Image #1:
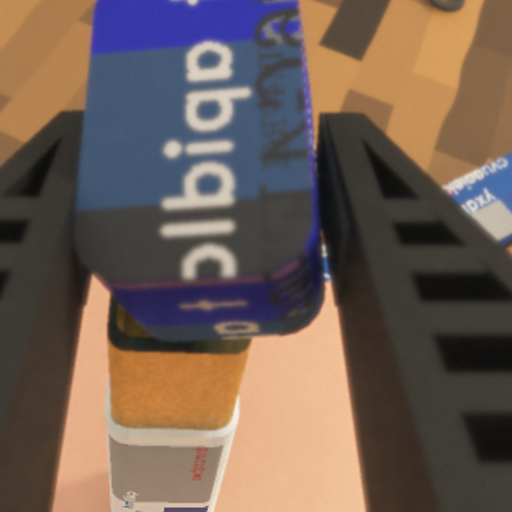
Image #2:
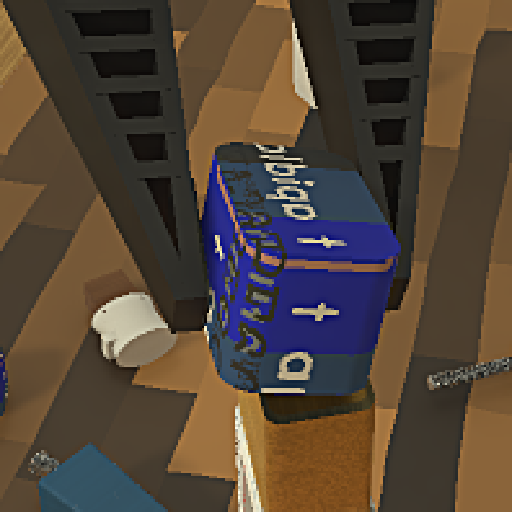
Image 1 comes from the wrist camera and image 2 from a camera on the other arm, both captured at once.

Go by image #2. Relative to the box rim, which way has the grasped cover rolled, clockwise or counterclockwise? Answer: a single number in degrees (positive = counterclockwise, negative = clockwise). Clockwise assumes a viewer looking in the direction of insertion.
0
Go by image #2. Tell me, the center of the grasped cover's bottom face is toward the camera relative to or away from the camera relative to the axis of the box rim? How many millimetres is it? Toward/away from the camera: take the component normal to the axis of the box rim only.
Toward, 3 mm
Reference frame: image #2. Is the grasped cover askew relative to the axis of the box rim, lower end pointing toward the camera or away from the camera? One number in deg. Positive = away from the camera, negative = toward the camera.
-13
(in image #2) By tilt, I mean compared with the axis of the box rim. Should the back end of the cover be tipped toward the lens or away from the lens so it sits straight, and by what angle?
Toward the lens, 13°
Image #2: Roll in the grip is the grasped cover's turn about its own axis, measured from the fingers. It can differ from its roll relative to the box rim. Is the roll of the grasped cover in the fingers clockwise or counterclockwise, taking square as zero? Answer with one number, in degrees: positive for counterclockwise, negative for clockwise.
1
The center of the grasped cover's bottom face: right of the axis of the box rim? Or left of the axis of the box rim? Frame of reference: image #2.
Left
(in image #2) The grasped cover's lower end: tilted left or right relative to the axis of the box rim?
Left
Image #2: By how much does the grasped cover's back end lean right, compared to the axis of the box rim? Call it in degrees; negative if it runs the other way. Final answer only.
11
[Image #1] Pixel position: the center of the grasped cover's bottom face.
[226, 191]
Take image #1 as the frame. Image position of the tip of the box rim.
[183, 237]
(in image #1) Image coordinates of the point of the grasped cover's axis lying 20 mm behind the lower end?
[193, 104]
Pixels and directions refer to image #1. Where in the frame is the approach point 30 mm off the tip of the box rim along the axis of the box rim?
[199, 62]
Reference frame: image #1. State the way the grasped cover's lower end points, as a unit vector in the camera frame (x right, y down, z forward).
[0.15, 0.53, 0.84]
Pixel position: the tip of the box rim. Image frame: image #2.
[303, 347]
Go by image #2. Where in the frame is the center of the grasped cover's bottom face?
[275, 327]
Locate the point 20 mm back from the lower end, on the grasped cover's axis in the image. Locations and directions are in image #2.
[303, 199]
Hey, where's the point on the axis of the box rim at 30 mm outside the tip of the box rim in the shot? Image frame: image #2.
[303, 180]
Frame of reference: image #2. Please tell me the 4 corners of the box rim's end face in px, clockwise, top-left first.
[233, 292], [335, 277], [379, 407], [266, 427]
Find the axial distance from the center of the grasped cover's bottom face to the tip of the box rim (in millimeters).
7 mm
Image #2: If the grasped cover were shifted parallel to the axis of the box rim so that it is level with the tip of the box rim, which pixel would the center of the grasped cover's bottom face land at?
[275, 362]
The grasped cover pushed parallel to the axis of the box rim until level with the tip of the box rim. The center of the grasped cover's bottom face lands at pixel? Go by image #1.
[221, 222]
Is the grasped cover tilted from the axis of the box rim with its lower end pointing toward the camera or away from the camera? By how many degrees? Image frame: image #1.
Away, 11°
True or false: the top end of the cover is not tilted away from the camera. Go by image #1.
True
